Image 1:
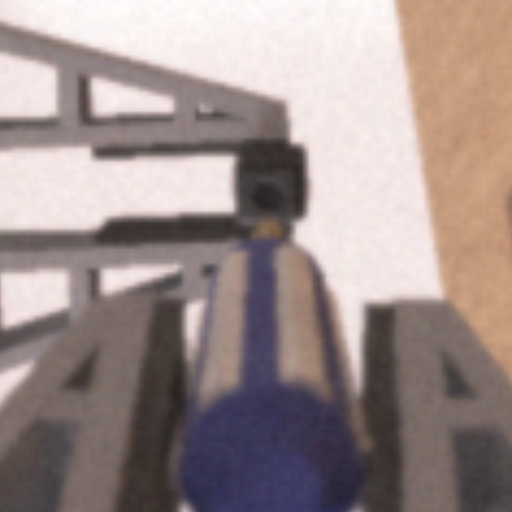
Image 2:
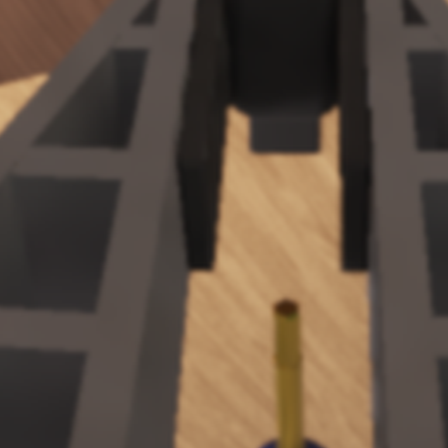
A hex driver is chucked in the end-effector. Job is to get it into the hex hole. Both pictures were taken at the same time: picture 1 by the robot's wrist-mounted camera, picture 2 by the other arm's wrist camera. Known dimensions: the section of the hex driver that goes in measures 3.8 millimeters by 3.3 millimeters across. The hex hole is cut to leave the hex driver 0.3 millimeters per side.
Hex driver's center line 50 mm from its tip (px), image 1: [268, 322]
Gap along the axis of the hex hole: 29.0 mm
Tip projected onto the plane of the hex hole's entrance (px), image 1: [275, 199]
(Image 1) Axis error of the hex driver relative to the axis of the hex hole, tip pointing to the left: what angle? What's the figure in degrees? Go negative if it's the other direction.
2
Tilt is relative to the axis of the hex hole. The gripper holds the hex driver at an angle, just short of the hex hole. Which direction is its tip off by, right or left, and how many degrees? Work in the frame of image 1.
Left, 2 degrees
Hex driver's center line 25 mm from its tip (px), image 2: [290, 422]
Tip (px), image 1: [267, 233]
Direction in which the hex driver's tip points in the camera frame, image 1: [-0.03, -0.10, 0.99]
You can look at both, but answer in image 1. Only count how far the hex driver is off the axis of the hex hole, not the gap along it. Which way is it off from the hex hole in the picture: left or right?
Right
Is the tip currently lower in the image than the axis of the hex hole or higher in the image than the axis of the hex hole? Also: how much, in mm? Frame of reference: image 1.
Lower, 0.5 mm
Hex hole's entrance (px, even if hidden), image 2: [286, 131]
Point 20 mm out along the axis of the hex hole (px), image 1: [262, 218]
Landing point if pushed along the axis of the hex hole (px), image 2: [281, 125]
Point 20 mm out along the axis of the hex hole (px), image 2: [289, 263]
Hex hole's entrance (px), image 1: [268, 196]
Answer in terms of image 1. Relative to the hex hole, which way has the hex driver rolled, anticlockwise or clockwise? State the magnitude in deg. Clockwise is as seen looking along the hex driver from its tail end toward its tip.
Can't tell exactly from this view: somewhere between 28° clockwise and 7° anticlockwise. A closer look or another angle would help.
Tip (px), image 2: [286, 308]
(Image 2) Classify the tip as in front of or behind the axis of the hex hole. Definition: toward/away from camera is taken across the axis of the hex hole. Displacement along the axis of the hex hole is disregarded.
Behind
